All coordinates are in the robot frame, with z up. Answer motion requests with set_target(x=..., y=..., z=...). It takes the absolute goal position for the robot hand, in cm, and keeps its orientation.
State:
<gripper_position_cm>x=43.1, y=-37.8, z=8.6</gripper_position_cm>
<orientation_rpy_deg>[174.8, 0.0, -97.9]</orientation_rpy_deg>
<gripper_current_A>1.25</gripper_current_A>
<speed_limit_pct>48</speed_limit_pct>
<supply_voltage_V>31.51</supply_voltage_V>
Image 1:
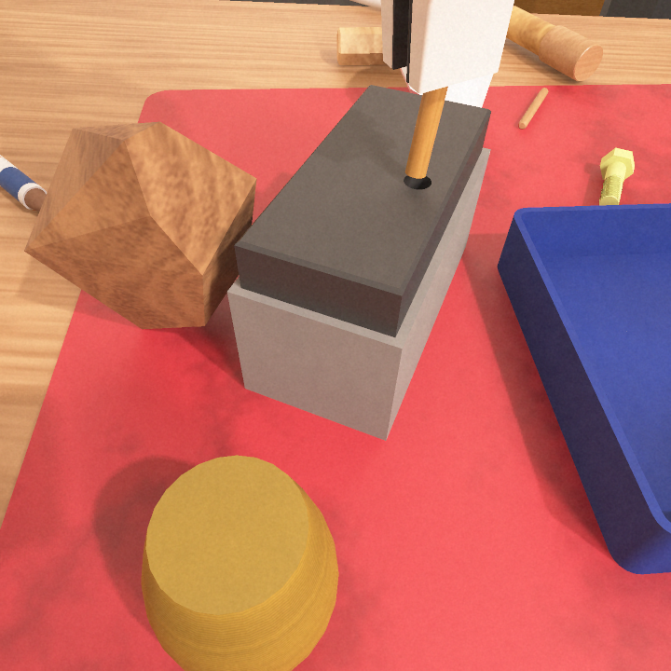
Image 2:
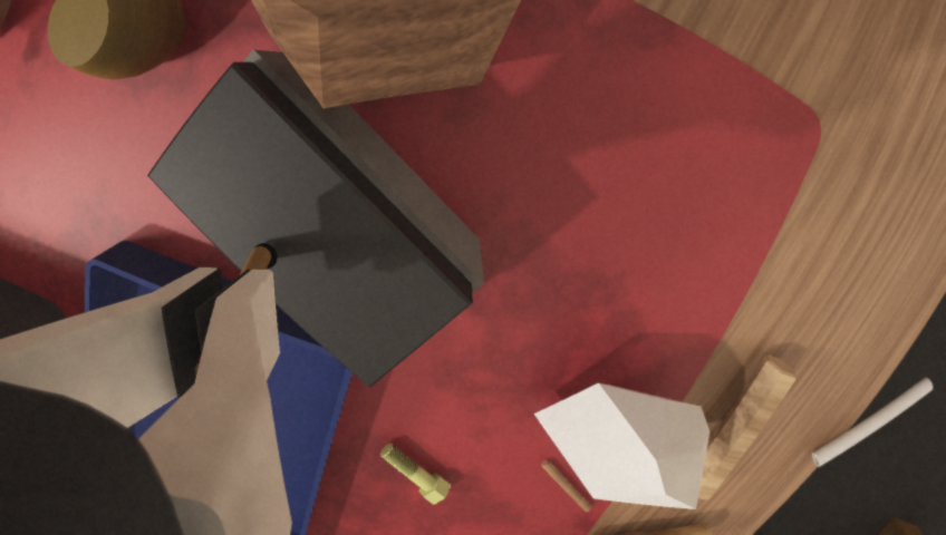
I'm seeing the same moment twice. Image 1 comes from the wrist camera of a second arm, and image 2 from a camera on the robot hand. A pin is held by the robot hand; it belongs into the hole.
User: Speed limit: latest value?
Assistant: 48%
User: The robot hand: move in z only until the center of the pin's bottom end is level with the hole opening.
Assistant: set_target(x=43.1, y=-37.8, z=8.3)
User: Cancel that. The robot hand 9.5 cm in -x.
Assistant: set_target(x=33.6, y=-37.8, z=8.6)
